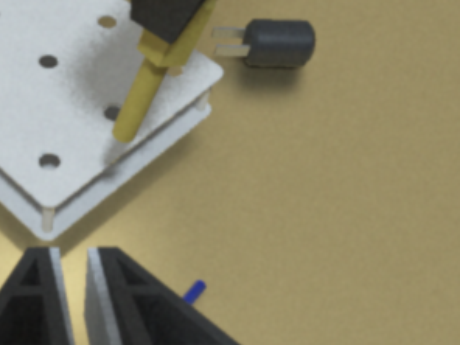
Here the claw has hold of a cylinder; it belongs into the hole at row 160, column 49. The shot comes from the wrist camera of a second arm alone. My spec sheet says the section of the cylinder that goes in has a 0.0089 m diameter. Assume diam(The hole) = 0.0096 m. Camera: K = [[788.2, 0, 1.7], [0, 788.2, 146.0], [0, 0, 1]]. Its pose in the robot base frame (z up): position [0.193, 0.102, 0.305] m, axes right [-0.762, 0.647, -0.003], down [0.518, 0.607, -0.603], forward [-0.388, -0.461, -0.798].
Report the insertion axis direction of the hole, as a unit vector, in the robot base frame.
[0.00, 0.00, -1.00]

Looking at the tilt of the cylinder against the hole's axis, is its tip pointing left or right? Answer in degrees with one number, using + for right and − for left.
-9.8

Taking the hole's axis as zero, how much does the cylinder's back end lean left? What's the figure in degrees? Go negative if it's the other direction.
-9.8

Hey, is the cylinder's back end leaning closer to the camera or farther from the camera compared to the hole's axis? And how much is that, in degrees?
3.4° farther

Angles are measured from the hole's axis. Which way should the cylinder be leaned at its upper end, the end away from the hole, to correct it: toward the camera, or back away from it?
Toward the camera

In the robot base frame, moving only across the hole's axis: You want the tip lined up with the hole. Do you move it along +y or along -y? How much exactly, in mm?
33.3 mm -y

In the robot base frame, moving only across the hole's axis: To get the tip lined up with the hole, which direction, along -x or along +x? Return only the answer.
+x

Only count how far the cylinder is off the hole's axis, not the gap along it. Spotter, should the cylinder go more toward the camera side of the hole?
No

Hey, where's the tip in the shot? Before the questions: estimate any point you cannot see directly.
[122, 134]

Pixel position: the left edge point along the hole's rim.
[38, 158]

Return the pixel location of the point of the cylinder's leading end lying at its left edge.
[112, 131]

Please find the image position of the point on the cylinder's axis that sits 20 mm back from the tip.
[139, 98]

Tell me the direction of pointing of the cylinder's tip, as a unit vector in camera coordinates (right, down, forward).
[-0.18, 0.62, 0.77]

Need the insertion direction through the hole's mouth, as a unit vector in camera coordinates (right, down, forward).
[0.00, 0.60, 0.80]

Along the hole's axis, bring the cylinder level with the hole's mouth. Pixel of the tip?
[109, 205]

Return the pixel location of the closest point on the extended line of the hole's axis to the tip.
[55, 86]
